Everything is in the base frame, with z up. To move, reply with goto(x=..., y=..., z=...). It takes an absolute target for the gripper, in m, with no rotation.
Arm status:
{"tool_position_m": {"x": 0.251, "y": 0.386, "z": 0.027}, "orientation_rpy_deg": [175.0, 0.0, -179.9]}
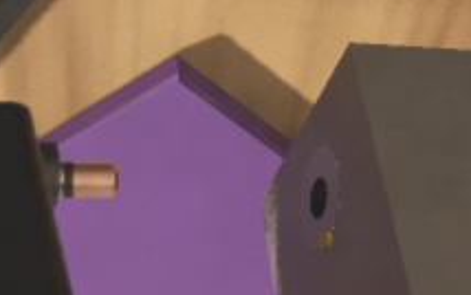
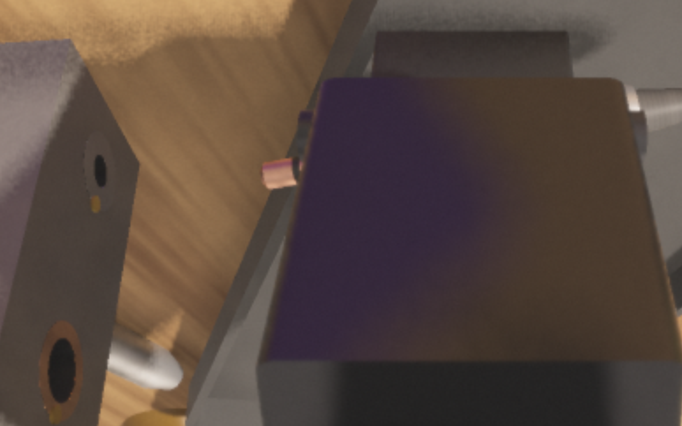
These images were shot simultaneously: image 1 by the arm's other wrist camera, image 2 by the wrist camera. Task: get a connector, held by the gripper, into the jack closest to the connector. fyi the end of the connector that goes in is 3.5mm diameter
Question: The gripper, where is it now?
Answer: {"x": 0.251, "y": 0.386, "z": 0.027}
